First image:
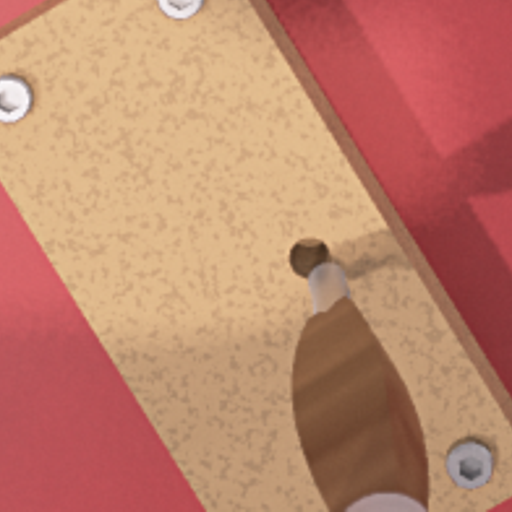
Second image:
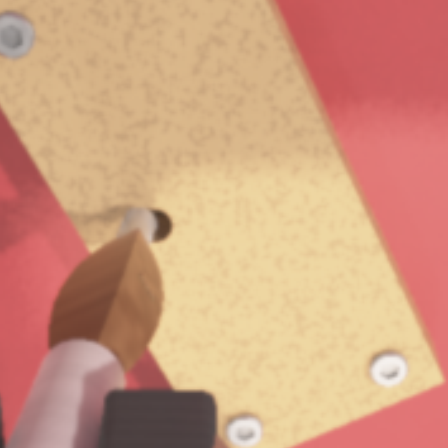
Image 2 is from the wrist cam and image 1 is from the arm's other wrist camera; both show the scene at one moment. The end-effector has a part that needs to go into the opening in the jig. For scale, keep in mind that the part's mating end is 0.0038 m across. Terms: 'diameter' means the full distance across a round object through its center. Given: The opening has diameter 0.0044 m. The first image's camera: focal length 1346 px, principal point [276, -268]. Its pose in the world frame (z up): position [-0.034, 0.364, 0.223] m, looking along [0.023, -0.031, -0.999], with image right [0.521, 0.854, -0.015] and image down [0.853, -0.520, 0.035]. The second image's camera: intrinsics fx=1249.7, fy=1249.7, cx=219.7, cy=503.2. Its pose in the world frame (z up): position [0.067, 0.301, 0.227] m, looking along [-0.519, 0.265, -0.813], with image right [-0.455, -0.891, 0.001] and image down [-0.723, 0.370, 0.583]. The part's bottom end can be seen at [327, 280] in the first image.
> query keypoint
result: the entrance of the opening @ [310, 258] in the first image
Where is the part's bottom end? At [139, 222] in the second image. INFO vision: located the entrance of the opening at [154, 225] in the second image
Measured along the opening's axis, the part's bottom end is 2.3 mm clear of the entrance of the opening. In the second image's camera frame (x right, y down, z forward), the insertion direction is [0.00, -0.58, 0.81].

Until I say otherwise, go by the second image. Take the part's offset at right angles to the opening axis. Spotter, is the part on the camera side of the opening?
Yes
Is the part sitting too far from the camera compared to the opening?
No
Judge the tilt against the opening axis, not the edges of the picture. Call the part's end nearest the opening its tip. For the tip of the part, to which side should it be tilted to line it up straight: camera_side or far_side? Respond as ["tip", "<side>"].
["tip", "camera_side"]
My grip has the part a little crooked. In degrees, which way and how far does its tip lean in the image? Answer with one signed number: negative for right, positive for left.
-4.8°
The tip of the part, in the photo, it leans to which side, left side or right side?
right
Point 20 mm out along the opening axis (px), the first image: [312, 356]
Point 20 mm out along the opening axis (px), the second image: [146, 302]
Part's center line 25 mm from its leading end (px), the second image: [106, 312]
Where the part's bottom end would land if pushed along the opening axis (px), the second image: [140, 214]
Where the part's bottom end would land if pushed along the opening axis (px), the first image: [326, 270]
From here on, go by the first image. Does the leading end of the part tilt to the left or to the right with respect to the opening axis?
Left
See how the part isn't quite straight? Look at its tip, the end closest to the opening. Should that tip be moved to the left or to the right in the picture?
Right
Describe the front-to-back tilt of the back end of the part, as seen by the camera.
Leaning away from the camera
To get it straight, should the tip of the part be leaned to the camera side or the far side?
Lean it 2.3° to the far side.
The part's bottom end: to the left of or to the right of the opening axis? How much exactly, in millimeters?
2 mm right
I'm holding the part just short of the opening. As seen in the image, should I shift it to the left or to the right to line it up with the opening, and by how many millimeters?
To the left, 2 mm
